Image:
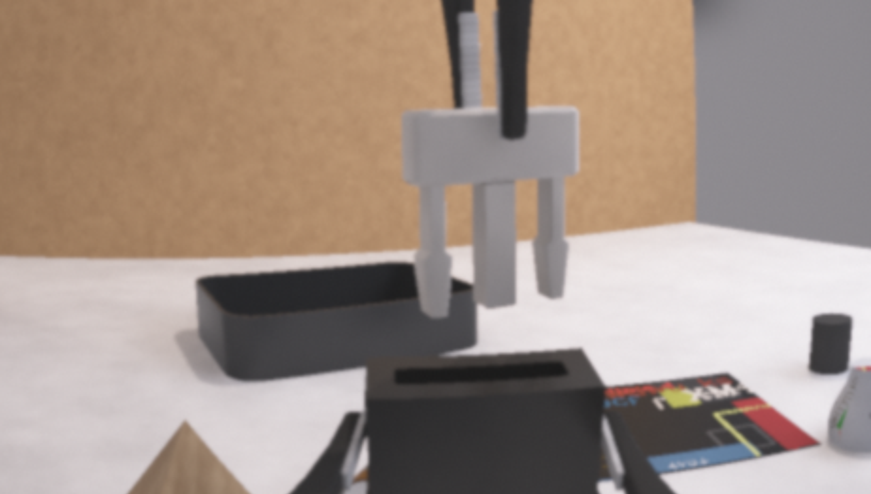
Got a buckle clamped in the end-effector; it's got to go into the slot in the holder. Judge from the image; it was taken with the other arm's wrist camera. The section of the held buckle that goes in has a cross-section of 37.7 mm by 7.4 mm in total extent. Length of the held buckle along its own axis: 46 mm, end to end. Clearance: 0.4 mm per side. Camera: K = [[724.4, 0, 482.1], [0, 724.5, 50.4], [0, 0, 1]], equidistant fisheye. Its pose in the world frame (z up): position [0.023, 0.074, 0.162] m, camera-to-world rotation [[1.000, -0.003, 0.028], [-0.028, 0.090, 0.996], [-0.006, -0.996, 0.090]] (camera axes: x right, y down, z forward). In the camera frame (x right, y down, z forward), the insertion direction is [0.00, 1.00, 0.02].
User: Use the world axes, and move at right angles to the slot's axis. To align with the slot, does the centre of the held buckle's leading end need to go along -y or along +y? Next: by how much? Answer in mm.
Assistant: -y, 12 mm
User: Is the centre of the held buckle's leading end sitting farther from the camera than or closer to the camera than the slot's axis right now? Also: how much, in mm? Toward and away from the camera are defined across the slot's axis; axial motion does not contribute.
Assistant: farther, 13 mm
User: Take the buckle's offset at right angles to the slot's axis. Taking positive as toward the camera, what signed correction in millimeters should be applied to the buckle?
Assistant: +13 mm
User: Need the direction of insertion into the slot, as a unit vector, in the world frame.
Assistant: [-0.01, 0.11, -0.99]
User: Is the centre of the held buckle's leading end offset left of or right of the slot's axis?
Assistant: right
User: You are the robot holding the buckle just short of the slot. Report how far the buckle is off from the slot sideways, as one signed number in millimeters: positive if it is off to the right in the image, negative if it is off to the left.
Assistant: +3 mm
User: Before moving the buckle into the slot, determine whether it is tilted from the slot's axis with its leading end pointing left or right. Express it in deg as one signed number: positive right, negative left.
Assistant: +1
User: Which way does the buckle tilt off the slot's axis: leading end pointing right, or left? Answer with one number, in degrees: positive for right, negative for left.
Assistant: +1
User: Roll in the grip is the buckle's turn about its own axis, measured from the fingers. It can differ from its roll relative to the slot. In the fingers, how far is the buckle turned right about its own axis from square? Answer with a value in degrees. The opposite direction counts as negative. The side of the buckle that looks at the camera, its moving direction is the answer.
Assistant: -11
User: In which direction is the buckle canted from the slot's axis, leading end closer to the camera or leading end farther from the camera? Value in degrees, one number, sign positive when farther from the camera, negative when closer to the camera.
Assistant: -4
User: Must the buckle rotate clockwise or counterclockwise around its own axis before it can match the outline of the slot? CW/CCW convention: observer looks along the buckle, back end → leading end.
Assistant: clockwise
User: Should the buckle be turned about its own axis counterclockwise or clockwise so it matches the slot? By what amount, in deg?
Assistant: clockwise, 18°
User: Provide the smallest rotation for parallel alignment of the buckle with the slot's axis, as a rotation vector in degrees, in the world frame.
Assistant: [4, 1, 0]
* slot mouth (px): (481, 373)
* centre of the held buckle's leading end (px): (494, 304)
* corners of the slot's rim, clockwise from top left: (393, 368), (562, 360), (570, 375), (394, 384)
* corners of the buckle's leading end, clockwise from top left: (420, 309), (549, 290), (564, 297), (432, 318)
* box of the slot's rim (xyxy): [393, 360, 570, 384]
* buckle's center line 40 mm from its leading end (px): (493, 135)
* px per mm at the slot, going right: 4.5
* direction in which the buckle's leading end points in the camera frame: [0.01, 1.00, -0.05]
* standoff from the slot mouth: 12 mm
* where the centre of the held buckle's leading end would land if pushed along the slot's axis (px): (494, 350)
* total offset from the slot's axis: 13 mm
